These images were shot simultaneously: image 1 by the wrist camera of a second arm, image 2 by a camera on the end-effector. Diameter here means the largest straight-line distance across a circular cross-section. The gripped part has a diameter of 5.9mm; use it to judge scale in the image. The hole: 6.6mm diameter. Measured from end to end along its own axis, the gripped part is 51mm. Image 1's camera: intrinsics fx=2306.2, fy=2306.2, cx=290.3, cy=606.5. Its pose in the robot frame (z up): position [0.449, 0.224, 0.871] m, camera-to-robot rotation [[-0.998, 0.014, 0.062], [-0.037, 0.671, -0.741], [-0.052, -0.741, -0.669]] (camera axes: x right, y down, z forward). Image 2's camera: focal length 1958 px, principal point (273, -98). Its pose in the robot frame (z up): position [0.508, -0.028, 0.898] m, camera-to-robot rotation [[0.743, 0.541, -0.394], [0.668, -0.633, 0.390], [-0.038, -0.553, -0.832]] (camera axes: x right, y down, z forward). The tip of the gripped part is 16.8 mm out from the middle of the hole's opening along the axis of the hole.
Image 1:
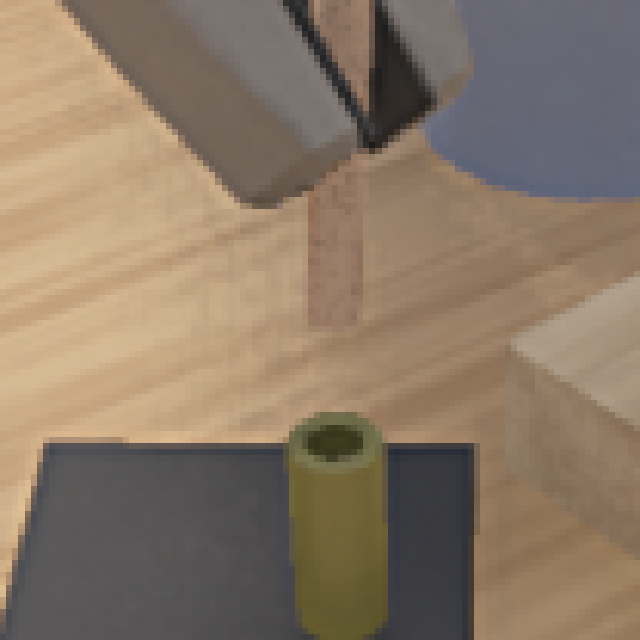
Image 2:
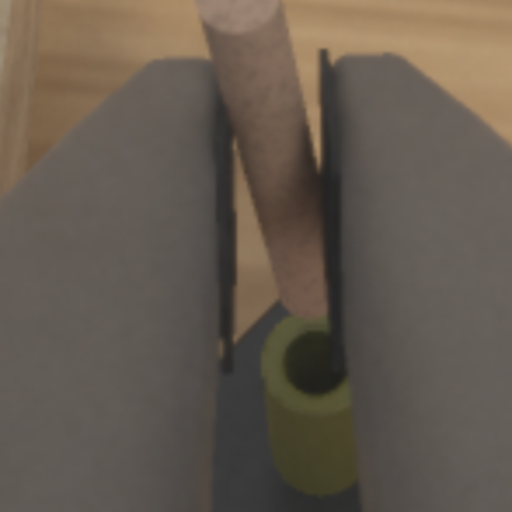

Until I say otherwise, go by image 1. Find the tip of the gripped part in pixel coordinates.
(333, 315)

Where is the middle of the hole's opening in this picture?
(334, 438)

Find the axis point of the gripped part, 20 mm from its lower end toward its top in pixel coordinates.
(338, 146)

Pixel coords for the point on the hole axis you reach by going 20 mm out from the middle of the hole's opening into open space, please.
(327, 288)

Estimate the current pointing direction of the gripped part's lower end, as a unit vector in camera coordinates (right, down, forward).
[-0.01, 0.77, 0.64]

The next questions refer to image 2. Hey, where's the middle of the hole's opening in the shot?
(316, 360)

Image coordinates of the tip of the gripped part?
(311, 287)

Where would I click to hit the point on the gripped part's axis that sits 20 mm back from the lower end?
(287, 191)

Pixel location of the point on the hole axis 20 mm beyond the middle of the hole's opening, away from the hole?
(311, 280)

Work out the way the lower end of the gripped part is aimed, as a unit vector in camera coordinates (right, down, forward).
[0.12, 0.56, 0.82]

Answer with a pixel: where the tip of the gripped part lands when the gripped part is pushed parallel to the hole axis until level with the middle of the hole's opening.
(314, 354)

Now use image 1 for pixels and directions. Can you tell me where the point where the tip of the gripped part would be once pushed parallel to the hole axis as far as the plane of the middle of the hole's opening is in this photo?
(339, 440)

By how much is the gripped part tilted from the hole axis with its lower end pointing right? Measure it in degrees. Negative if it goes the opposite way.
-4

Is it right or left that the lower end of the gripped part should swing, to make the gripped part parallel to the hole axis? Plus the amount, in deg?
4° right

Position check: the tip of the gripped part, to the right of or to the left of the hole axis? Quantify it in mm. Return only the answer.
0.5 mm right

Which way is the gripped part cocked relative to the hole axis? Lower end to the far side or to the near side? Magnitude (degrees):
2° to the near side
